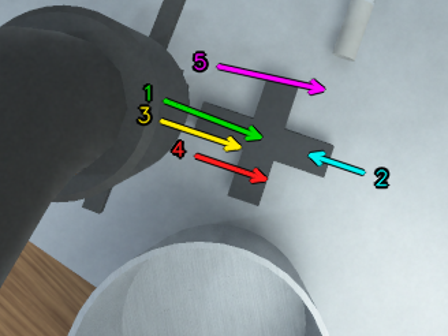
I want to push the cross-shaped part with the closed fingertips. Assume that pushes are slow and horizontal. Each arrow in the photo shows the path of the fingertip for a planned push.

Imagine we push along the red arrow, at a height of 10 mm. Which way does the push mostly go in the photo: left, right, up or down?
right

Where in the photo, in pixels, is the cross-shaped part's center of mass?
[263, 138]

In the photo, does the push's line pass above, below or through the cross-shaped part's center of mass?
Below it

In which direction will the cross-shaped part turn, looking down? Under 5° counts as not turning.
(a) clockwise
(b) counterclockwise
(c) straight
b
